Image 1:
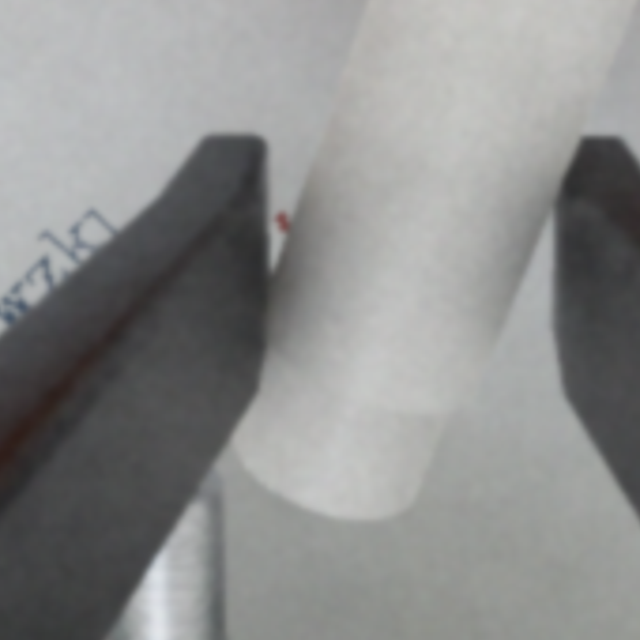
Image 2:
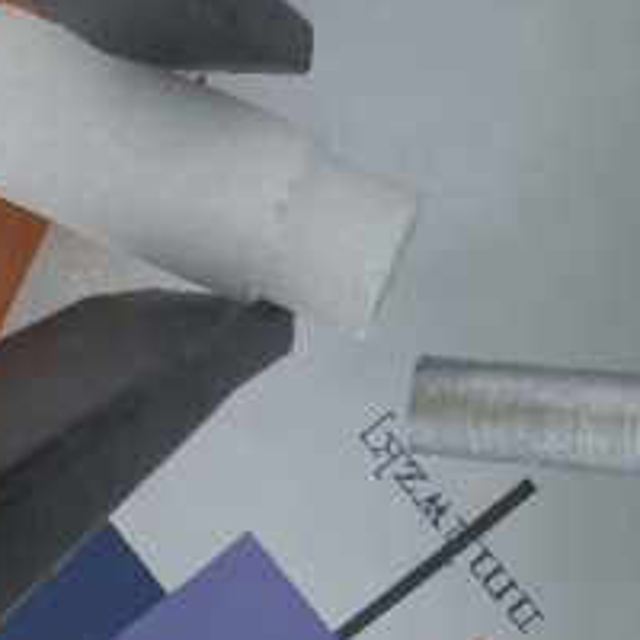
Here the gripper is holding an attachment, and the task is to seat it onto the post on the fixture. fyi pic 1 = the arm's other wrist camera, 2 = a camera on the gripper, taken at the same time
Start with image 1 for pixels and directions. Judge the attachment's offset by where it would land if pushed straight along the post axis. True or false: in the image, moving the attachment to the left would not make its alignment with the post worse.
True

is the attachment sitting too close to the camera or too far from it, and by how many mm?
too close to the camera, 3 mm

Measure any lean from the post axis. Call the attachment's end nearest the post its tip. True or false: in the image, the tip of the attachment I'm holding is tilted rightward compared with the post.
False

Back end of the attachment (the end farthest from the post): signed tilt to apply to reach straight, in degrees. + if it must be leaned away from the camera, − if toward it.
8°
